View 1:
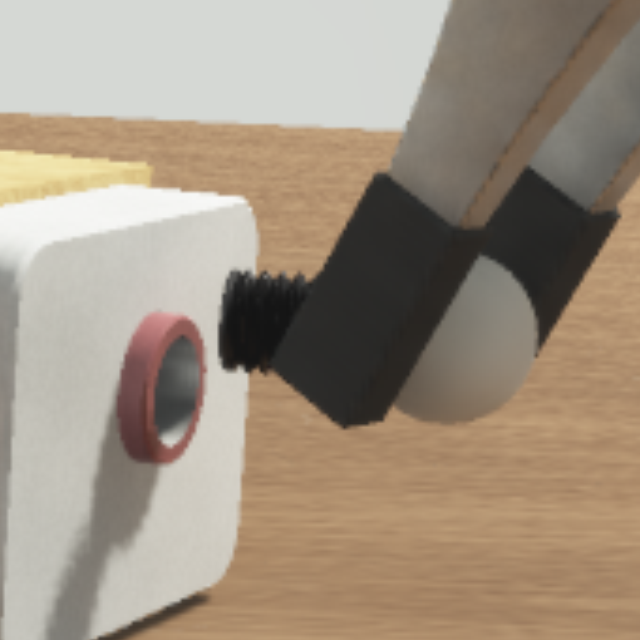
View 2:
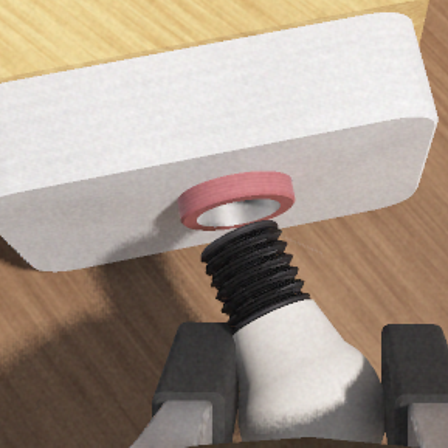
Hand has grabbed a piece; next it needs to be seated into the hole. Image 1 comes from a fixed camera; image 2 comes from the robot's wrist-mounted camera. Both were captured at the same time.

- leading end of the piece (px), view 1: (227, 319)
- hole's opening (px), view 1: (176, 390)
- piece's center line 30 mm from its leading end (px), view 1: (498, 341)
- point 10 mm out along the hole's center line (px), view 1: (258, 401)
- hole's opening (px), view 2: (238, 213)
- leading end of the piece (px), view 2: (238, 238)
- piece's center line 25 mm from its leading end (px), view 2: (313, 414)
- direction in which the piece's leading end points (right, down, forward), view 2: [-0.41, -0.81, 0.41]
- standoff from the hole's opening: 6 mm
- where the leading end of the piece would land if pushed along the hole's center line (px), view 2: (230, 197)
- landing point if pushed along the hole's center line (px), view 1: (179, 313)

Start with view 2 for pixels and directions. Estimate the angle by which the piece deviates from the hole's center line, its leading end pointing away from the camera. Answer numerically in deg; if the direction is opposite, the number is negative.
+1

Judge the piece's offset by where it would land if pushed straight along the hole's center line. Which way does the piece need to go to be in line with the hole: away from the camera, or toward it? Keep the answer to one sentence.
It needs to go away from the camera.

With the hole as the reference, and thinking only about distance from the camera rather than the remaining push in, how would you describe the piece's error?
Closer to the camera than the target

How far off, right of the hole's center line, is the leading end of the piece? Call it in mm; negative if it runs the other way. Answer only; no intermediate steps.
-1

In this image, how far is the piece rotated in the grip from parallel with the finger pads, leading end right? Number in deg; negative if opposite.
-25

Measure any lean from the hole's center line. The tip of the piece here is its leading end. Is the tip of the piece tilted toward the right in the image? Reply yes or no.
no

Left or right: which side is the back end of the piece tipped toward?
Right

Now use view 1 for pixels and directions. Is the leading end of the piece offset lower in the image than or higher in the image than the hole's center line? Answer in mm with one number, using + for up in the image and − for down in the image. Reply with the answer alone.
+9
